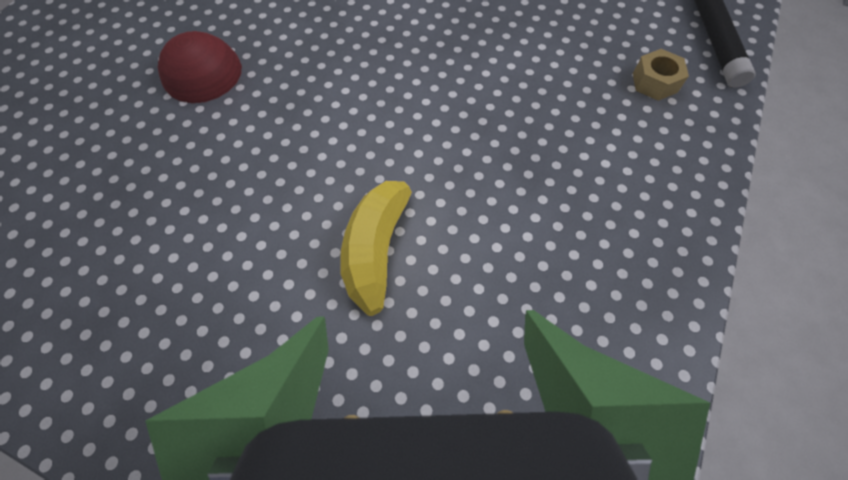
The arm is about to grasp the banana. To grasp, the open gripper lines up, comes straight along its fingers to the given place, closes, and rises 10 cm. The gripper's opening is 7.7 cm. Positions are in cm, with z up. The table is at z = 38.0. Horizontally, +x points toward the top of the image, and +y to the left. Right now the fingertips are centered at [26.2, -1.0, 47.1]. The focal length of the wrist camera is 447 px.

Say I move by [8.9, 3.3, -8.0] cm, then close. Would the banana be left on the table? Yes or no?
No
